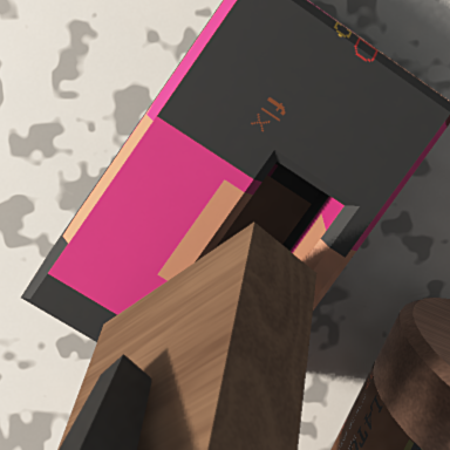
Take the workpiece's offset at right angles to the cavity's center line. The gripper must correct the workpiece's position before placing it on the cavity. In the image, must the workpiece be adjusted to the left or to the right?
To the right
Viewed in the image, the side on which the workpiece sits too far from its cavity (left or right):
Left
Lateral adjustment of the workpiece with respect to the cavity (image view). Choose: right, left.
Right
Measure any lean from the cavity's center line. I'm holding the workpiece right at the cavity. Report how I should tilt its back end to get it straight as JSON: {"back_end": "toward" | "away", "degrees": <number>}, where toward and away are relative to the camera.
{"back_end": "toward", "degrees": 24.2}
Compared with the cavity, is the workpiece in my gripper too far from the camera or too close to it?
It's too far from the camera.
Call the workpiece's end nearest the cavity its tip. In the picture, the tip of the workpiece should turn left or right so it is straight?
left
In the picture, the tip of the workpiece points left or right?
right
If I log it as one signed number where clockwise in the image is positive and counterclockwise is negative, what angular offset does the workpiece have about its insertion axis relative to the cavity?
11.5°
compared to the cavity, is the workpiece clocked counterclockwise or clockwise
clockwise
